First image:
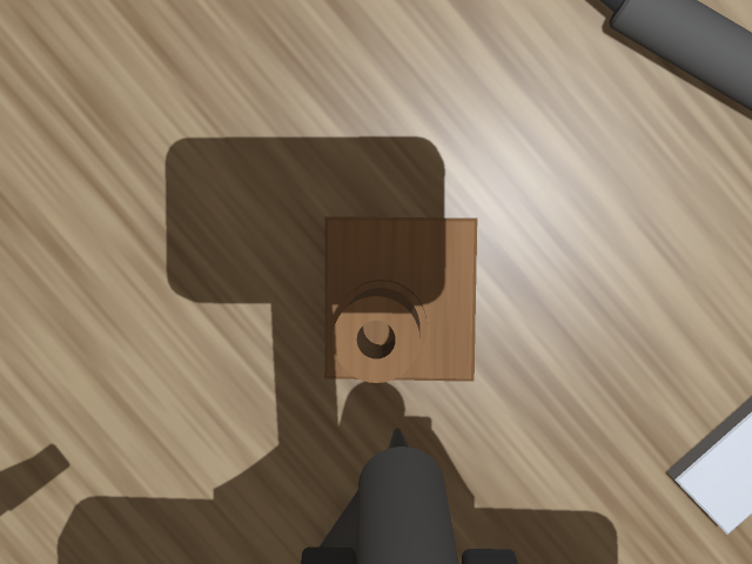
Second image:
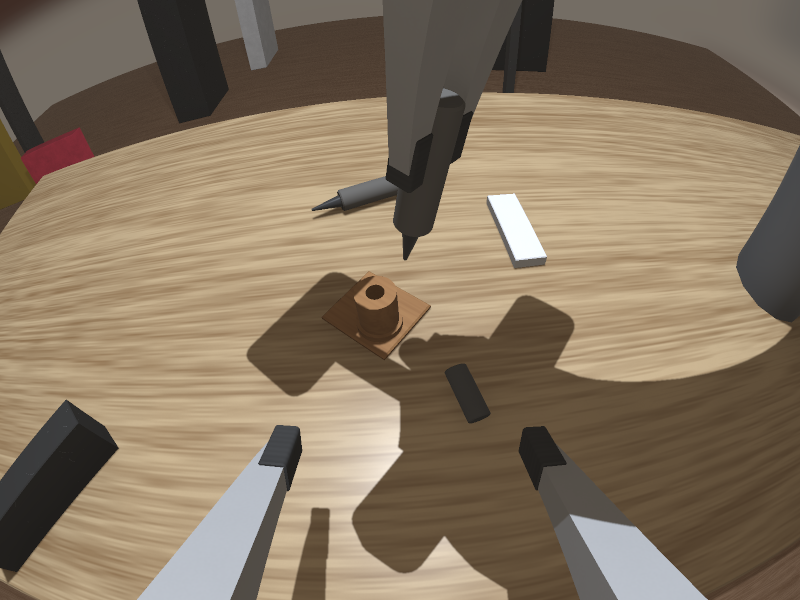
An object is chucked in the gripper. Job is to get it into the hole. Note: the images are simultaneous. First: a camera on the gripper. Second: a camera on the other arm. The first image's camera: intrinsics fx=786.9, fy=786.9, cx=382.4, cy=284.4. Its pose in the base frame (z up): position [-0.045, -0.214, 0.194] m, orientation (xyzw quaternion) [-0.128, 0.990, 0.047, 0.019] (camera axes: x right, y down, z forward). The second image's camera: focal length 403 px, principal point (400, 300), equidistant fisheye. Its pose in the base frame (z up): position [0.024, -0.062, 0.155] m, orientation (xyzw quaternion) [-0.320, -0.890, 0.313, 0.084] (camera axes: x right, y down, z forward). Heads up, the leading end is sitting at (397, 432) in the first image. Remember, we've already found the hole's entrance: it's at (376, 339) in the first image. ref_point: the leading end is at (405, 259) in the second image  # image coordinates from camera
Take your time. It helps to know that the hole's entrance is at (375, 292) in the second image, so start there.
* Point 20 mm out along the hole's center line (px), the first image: (371, 353)
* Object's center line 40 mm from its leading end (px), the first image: (404, 532)
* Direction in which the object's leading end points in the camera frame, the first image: [-0.01, -0.26, 0.96]
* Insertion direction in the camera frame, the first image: [0.05, -0.09, 0.99]
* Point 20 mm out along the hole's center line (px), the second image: (371, 266)
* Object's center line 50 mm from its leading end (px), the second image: (423, 172)
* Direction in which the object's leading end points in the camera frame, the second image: [-0.13, 0.56, 0.82]
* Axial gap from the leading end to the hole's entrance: 29 mm
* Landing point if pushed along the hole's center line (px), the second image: (407, 297)
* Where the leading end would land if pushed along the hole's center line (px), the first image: (400, 401)
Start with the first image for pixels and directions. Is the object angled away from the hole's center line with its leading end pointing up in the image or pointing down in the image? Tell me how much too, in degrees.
Up, 10°
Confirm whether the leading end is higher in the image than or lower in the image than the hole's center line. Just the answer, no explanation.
Lower
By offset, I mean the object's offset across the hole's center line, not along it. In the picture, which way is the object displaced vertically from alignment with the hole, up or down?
Down
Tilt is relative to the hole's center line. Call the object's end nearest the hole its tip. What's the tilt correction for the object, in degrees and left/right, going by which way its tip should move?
4° right
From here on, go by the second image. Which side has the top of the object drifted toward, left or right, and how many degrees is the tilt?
Right, 10°
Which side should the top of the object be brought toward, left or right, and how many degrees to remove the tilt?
Left, 10°
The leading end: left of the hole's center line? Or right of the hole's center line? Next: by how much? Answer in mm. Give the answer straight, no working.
Right, 16 mm
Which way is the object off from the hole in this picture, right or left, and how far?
Right, 16 mm
